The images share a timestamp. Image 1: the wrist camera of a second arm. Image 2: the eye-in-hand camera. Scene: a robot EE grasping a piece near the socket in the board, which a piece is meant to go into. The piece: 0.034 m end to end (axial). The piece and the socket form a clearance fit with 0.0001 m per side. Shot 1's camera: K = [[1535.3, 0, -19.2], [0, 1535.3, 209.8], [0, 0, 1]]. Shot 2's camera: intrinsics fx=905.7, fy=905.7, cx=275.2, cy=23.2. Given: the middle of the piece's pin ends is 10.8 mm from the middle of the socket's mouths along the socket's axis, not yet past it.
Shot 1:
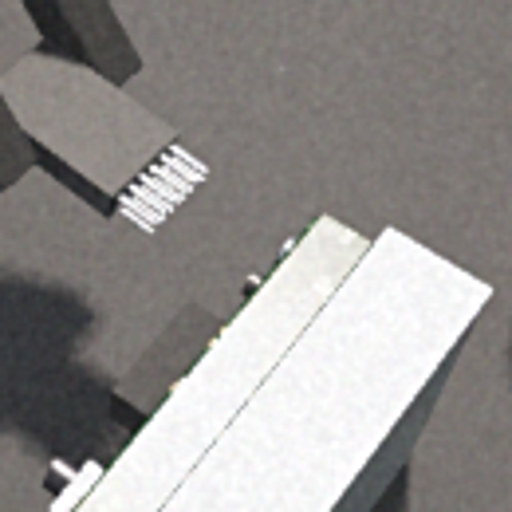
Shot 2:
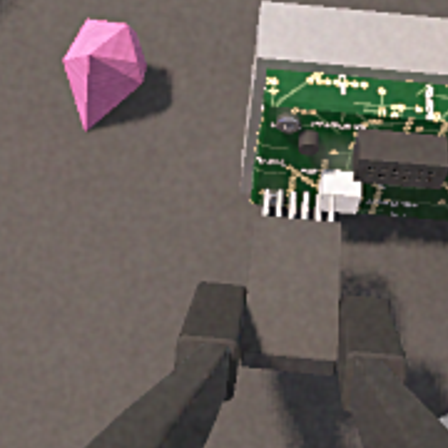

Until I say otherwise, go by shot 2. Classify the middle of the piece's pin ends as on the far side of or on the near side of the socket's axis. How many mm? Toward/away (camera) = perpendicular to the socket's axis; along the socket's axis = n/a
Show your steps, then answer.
Shot 2: leading end at [299, 197], socket at [400, 174]
Shot 1: leading end at [179, 202], socket at [149, 358]
Let g be the gap along the axis, d the offset away from shot 2's camera, and s the offset to the right in shot 2
s ≈ -20.6 mm
In shot 2 it looks 3.7 mm out along the axis: 0.84 g + 0.54 d + 0.03 s = 3.7
In shot 1 it looks 9.4 mm out along the axis: 0.97 g - 0.19 d + 0.13 s = 9.4
Solving: g = 10.7 mm, d = -8.7 mm
Final answer: Near side, 8.7 mm
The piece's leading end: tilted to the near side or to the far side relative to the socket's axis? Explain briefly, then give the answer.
Leading end at [299, 197]
30 mm back along its center line: [289, 341]
If it were straight, that would be at [295, 347]
The difference has a component of 5.2 px to the near side
At about 2.36 px/mm, that's 5.2 / 2.36 = 2.2 mm
Its tail end leans asin(2.2 / 30) = 4° that way, so its leading end points to the far side
Final answer: Far side
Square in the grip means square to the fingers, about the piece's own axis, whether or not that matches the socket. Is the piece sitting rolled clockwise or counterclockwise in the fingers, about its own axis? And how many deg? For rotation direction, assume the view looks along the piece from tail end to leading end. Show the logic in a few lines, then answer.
Across its leading end, its midline runs from [267, 194] to [331, 200]
Square in the fingers, that would run from [267, 194] to [331, 200]
So it's rolled about 0°
Final answer: 0°
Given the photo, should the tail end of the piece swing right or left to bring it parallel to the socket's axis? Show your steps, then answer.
Leading end at [299, 197]
30 mm back along its center line: [289, 341]
If it were straight, that would be at [295, 347]
The difference has a component of 5.4 px left
At about 5.75 px/mm, that's 5.4 / 5.75 = 0.9 mm
Its tail end leans asin(0.9 / 30) = 2° that way, so its leading end points right
Final answer: Right
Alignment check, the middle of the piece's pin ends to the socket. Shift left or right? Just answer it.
Right
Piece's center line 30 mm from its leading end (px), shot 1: [29, 91]
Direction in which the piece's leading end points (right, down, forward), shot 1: [0.74, 0.58, -0.33]
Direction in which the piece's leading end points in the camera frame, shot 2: [0.08, -0.69, 0.72]
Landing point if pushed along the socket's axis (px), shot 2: [300, 151]
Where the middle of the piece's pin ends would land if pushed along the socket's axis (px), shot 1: [238, 240]
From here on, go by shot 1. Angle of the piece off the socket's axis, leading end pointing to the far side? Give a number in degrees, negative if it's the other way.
+2
